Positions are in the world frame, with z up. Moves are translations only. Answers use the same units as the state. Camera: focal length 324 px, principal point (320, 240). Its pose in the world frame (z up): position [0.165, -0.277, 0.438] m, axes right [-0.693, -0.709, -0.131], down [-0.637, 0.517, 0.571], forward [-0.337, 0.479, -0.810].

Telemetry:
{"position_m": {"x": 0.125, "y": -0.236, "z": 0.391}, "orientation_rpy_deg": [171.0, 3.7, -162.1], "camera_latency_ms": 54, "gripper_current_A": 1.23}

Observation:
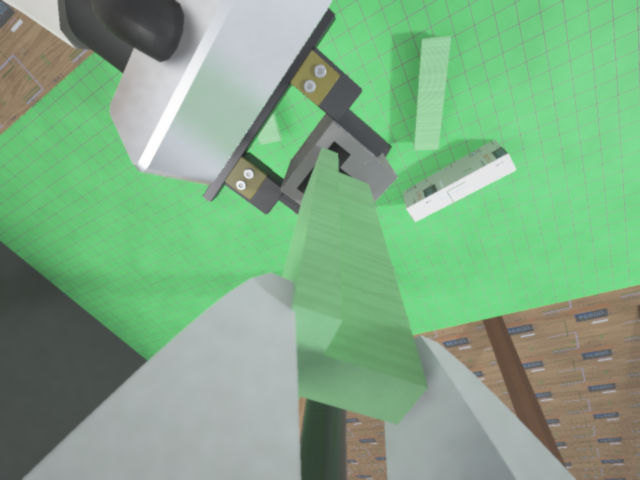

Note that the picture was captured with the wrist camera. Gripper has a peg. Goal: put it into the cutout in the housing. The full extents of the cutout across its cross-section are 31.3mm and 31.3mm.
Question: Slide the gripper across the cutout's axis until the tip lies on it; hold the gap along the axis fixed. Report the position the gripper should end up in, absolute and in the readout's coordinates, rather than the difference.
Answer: {"x": 0.124, "y": -0.236, "z": 0.391}

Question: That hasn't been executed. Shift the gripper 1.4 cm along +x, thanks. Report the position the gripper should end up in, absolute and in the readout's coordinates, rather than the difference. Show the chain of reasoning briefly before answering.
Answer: Now at {"x": 0.125, "y": -0.236, "z": 0.391}
Move by {"x": 0.014, "y": 0.000, "z": 0.000}
x: 0.125 + 0.014 = 0.139
y: -0.236 + 0.000 = -0.236
z: 0.391 + 0.000 = 0.391
Final answer: {"x": 0.139, "y": -0.236, "z": 0.391}
